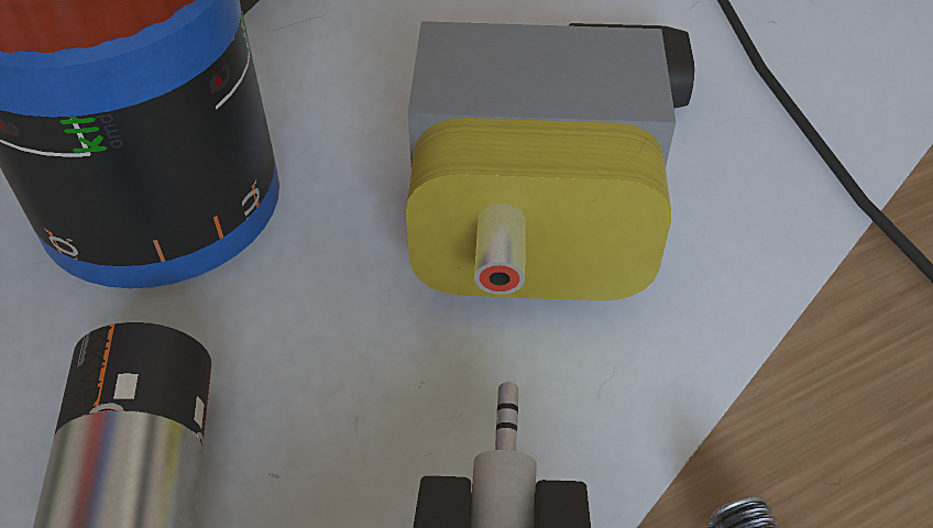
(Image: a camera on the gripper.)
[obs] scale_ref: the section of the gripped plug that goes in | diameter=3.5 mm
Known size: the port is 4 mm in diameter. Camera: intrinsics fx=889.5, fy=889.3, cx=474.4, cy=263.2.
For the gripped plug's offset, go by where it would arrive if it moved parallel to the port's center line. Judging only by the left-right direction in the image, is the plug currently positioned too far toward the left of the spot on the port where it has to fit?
No
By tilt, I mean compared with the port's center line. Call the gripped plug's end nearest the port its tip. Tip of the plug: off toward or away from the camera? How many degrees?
Toward, 5°
